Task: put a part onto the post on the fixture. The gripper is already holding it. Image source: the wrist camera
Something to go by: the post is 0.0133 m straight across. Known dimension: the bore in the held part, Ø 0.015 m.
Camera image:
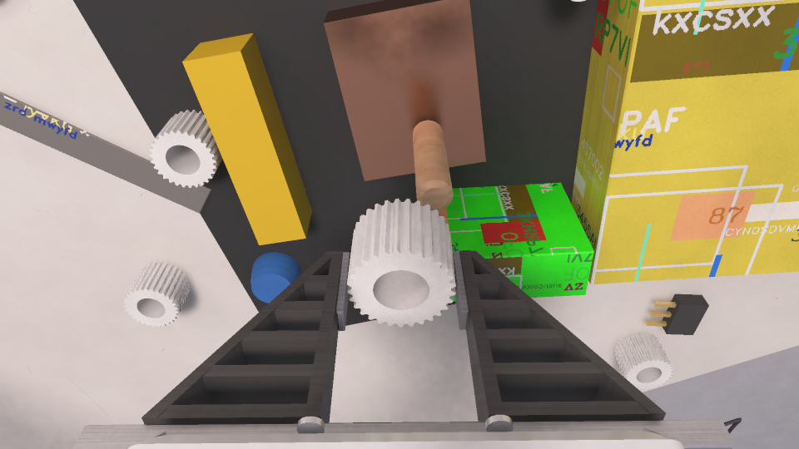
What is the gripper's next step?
Swing the part's back end 3° to the near side, pivoting on its leading end. Shift the part 11.6 mm right and 9.5 mm to the far side. Then slide it straight on.

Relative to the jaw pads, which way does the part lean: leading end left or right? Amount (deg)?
1° right
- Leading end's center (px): (402, 237)
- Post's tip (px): (435, 198)
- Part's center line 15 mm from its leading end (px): (401, 272)
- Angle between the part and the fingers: 3°
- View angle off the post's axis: 33°
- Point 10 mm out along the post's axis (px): (437, 214)
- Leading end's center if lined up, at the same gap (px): (442, 259)
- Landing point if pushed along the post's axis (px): (400, 178)
